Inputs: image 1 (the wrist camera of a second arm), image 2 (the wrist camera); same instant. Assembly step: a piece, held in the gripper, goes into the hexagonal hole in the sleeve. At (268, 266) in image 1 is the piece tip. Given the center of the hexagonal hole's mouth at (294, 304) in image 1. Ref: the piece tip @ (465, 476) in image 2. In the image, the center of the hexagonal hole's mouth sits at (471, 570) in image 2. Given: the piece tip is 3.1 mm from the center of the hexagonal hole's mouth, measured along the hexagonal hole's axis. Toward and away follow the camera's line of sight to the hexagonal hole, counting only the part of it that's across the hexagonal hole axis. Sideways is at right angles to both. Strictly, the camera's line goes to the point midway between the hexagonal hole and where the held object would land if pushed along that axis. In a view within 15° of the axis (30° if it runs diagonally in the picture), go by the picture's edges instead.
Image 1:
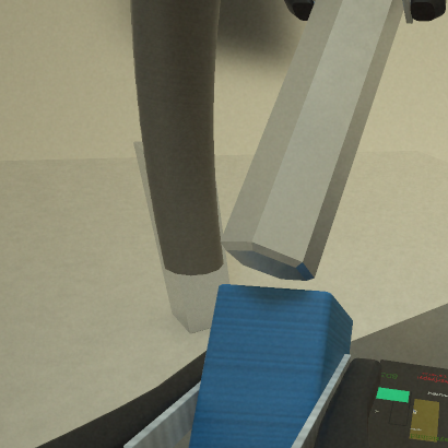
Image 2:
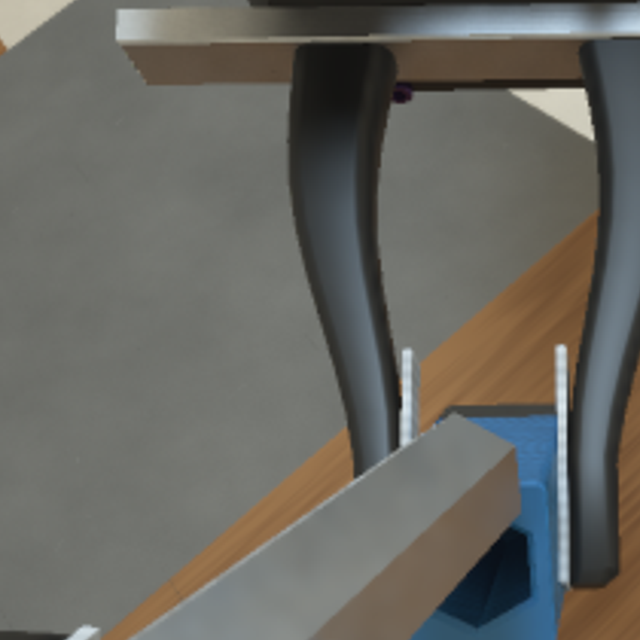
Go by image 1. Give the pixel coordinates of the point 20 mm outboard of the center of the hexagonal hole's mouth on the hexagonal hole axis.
(307, 214)
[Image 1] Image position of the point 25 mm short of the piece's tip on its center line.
(311, 145)
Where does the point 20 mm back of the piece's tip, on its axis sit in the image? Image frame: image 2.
(405, 529)
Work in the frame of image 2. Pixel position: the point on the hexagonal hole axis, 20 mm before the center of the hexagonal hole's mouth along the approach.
(446, 632)
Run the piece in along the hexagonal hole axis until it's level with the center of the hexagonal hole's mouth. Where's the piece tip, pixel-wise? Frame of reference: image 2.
(468, 469)
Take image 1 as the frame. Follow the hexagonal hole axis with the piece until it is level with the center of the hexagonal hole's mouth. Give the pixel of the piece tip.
(265, 283)
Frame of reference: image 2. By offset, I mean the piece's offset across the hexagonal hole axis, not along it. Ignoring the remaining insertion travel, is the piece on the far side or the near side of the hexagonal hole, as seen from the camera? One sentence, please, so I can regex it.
It is on the near side.
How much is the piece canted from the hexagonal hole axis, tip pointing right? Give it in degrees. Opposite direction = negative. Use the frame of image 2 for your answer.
8
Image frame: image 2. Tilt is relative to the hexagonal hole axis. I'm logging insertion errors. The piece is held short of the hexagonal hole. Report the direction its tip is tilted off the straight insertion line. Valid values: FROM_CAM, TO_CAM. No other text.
TO_CAM
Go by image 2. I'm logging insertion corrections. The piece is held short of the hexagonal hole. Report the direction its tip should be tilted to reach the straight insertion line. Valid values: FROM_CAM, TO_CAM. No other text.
FROM_CAM
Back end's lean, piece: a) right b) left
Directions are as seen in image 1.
a
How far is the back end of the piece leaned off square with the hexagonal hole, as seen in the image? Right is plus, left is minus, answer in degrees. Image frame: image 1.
9°
